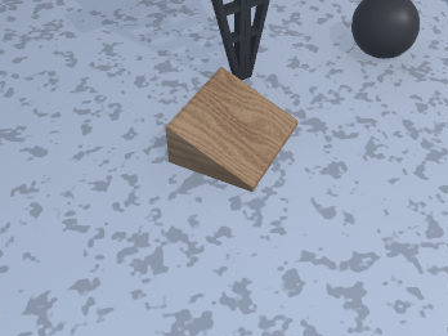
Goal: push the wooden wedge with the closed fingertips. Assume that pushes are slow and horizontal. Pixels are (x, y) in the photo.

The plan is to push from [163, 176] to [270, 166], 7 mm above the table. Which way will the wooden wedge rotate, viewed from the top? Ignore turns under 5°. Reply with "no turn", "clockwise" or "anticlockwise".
anticlockwise

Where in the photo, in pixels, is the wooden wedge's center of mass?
[225, 127]

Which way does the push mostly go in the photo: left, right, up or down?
right
